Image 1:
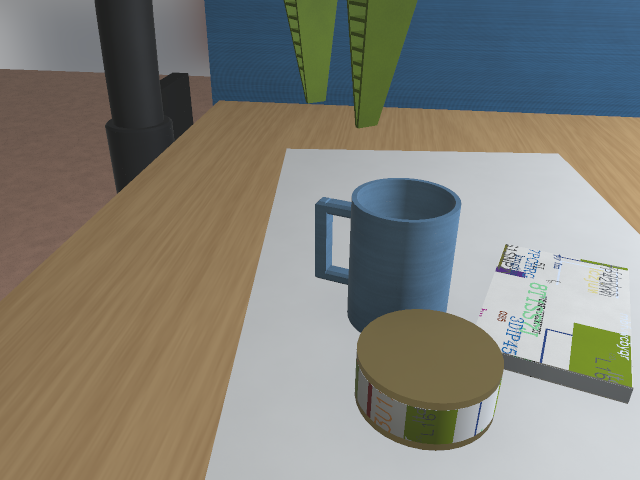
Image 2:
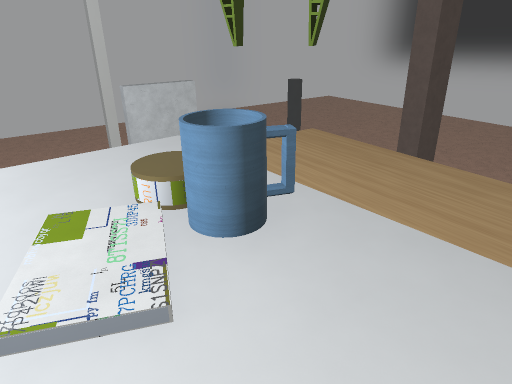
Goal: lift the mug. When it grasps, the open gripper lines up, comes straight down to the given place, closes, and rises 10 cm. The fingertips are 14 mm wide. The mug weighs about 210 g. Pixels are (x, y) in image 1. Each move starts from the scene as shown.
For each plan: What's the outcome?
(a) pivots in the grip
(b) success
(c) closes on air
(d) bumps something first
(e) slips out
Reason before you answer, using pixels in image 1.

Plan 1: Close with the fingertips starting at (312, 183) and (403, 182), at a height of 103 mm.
Way in: clear.
Between the pads: nothing. They close 9 mm short of it.
Answer: c

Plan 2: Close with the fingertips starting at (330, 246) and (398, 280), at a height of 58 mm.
Way in: clear.
The fingers overlap it by 36 mm from their tips.
They meet a corner or a slope.
That's too steep for friction to hold.
Answer: e

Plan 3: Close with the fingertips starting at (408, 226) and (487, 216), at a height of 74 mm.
Way in: clear.
The fingers overlap it by 21 mm from their tips.
Width at the pads: 4 mm
Once gripped, the pads press on it head-on.
Weight: about 210 g
Center of mass: (391, 264), 40 mm horizontally from the middle of where it's gripped
The pads can hold that.
Answer: b
